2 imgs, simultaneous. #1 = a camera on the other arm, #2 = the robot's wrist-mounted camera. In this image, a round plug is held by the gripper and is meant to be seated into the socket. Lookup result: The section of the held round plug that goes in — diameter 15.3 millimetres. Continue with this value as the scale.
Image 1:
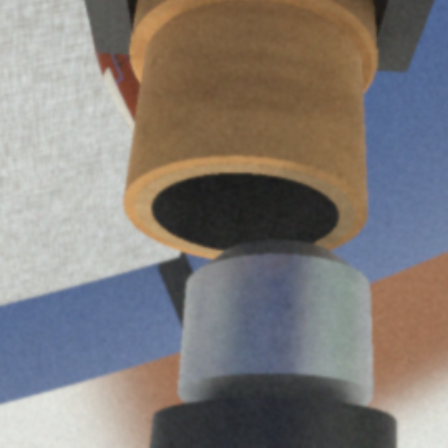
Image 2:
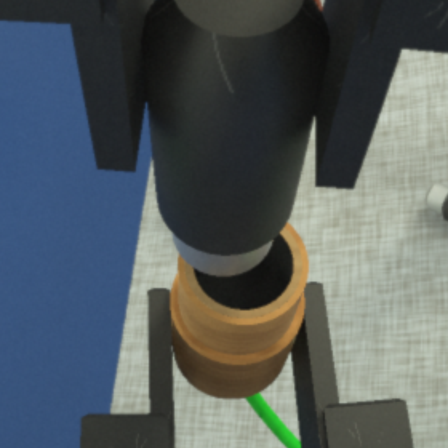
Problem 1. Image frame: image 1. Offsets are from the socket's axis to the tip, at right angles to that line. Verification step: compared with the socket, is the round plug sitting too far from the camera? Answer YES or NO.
YES
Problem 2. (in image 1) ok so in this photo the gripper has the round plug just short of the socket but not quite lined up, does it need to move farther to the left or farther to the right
farther to the left
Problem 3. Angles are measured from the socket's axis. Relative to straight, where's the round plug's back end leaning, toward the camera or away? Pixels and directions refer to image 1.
It's leaning toward the camera.
